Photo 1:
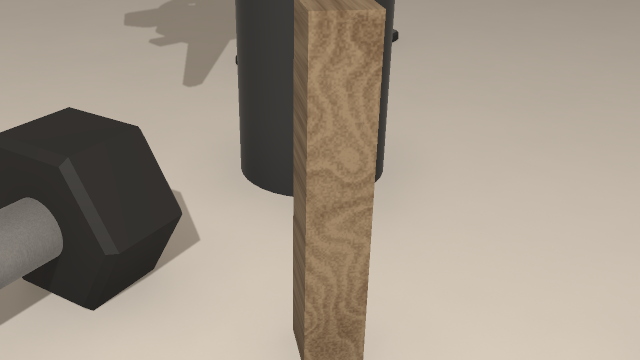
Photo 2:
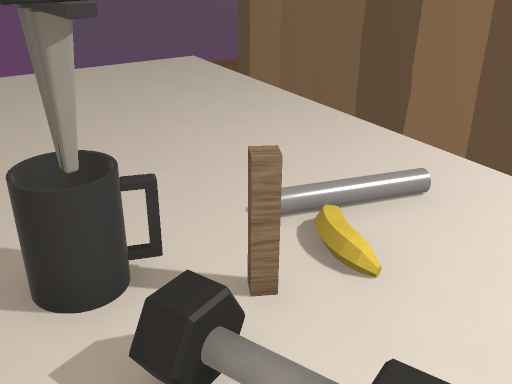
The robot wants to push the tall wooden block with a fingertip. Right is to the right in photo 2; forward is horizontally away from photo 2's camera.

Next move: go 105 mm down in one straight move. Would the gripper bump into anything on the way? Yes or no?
No
